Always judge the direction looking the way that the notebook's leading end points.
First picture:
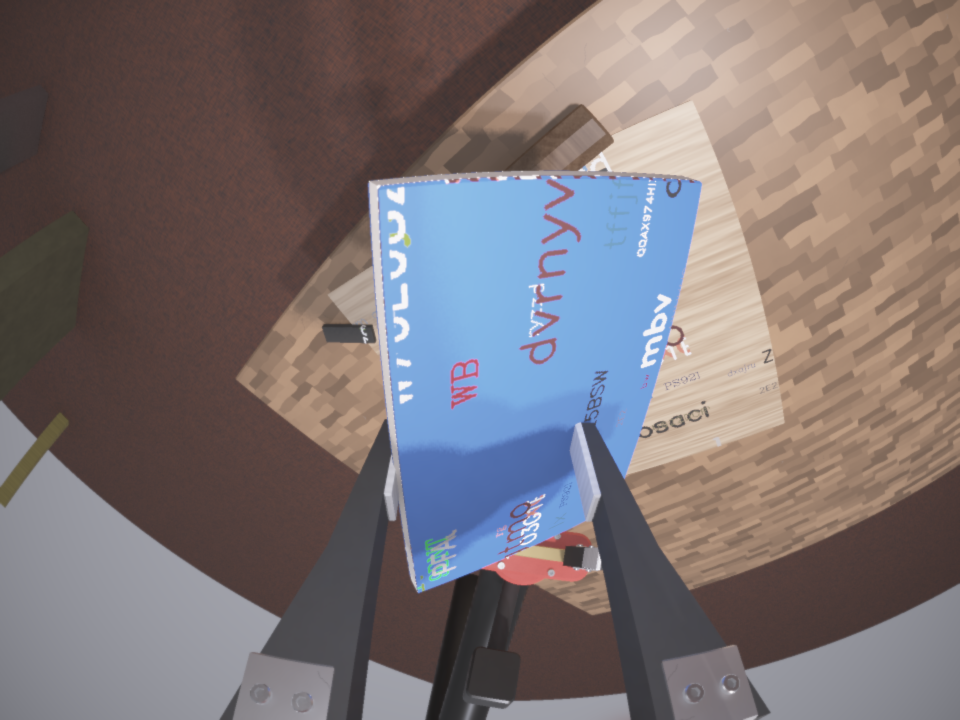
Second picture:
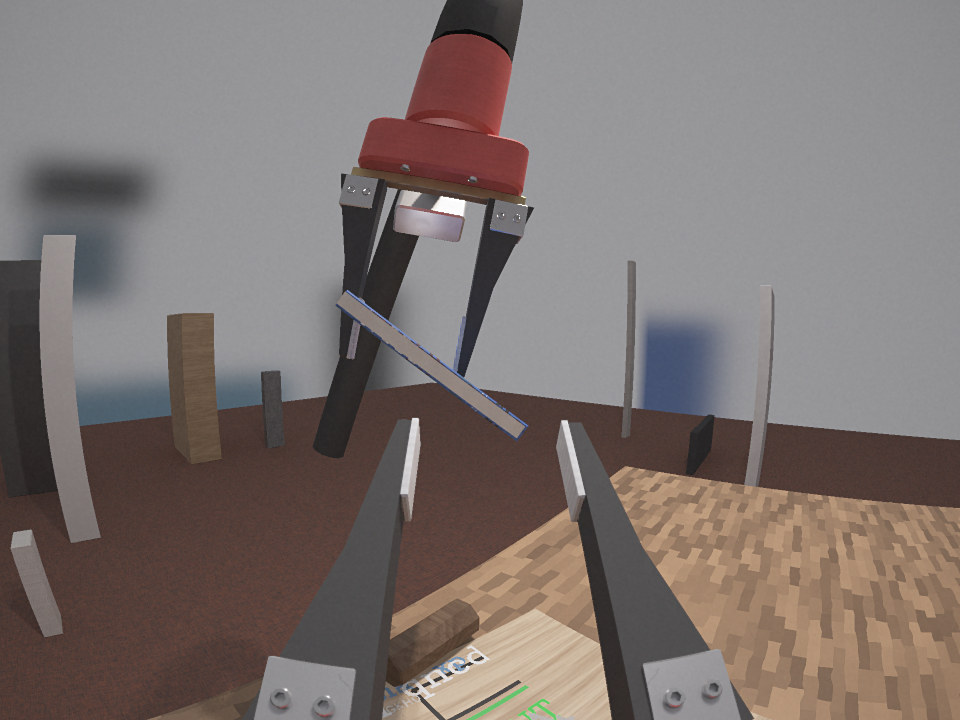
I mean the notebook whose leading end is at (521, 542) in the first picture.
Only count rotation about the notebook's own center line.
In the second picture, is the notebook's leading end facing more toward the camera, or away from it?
toward
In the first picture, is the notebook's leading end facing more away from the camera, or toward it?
away
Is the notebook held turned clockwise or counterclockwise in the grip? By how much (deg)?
counterclockwise, 27 degrees
